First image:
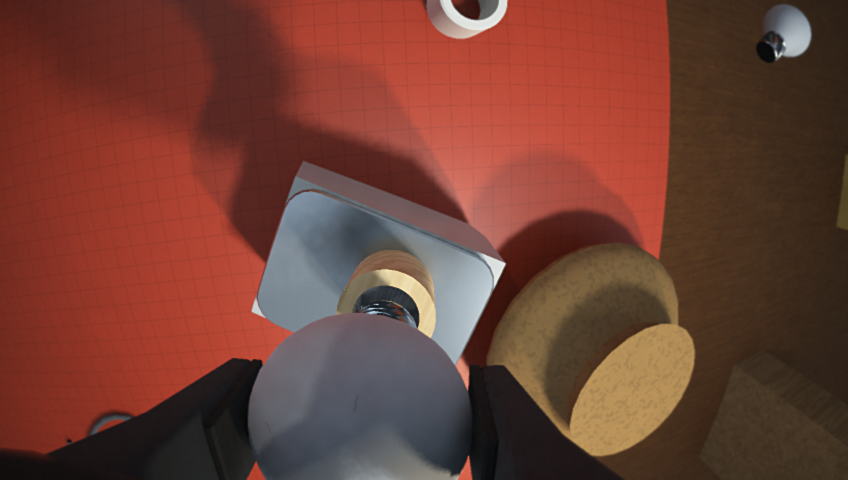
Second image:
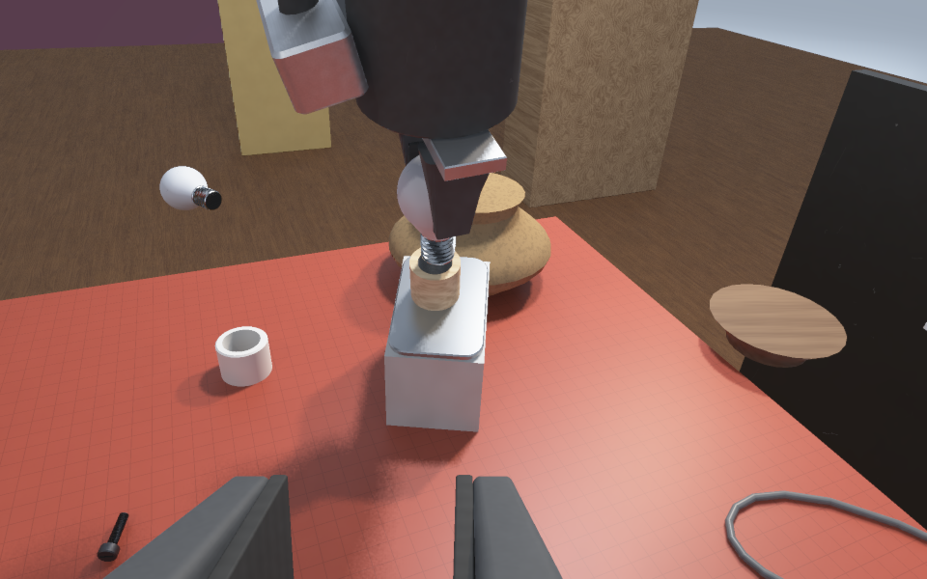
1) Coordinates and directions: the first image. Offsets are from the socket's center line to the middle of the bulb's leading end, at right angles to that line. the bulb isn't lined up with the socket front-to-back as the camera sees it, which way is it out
back, away from the camera
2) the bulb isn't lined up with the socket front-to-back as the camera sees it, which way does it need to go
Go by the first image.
forward, toward the camera
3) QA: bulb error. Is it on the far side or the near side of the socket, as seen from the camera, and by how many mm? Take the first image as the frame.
Far side, 1.4 mm
